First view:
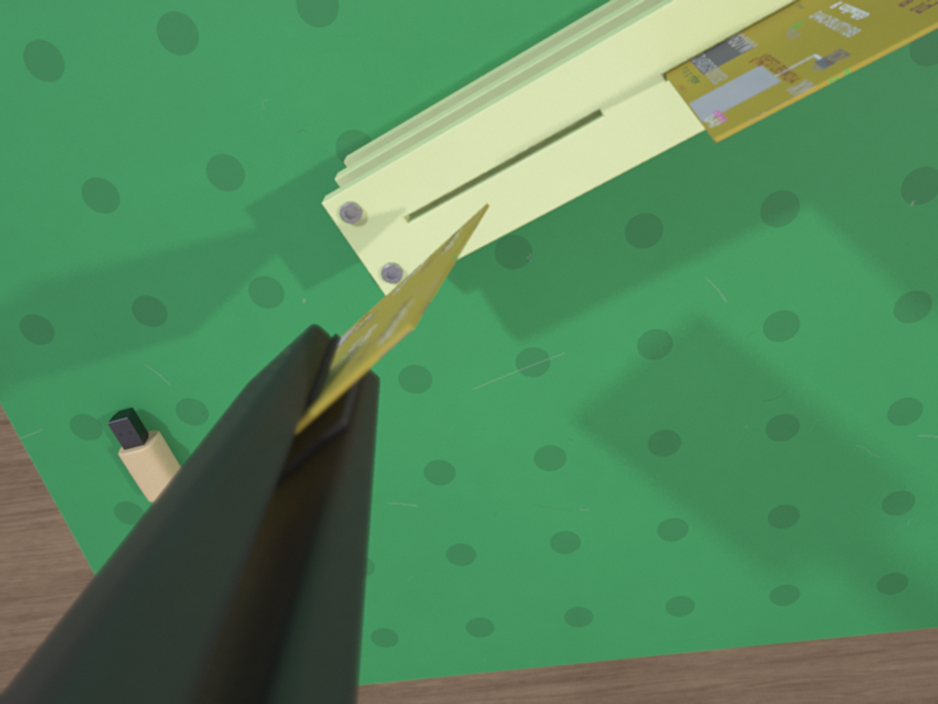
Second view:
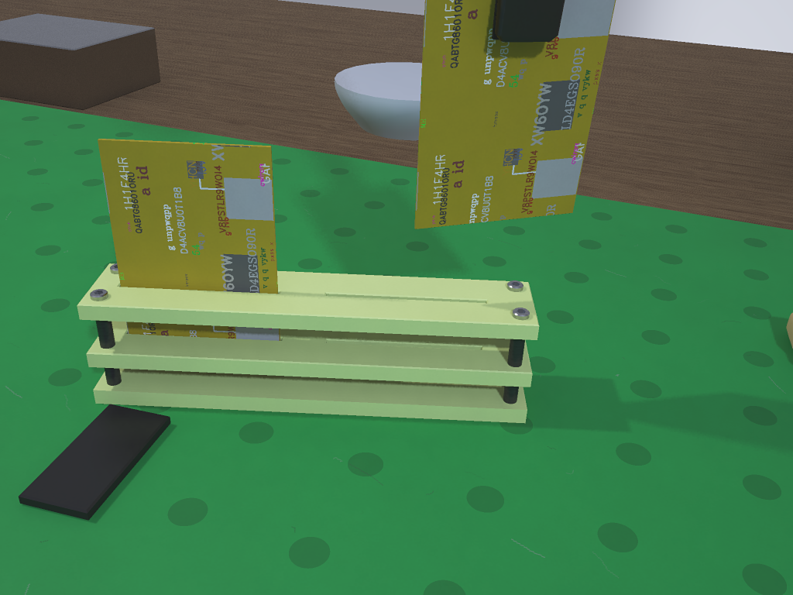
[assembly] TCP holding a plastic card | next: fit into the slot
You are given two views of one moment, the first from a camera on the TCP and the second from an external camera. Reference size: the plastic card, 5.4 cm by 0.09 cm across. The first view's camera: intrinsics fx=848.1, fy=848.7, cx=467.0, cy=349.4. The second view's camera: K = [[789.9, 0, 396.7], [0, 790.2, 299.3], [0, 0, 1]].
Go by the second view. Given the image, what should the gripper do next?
Tilt the plastic card's tail end 11° away from the viewer, pivoting on its leading end. Twist it 14° clockwise, as seen from its tail end. Shift the plastic card 28 mm to the left and 6 mm toward the viewer. Then push it straight in.
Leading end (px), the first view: [402, 283]
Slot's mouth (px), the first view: [500, 169]
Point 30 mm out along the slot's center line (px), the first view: [499, 213]
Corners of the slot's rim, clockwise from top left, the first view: [404, 217], [598, 110], [602, 117], [409, 223]
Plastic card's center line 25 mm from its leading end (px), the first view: [376, 315]
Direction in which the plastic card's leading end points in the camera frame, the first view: [0.13, -0.34, 0.93]
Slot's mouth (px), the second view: [406, 297]
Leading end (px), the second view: [494, 220]
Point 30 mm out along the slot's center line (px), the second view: [410, 216]
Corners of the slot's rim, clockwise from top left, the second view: [327, 292], [485, 299], [486, 302], [326, 295]
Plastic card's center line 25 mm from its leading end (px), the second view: [503, 153]
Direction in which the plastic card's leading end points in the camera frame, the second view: [-0.02, 0.76, 0.65]
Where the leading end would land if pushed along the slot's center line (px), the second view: [487, 294]
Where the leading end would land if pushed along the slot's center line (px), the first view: [413, 236]
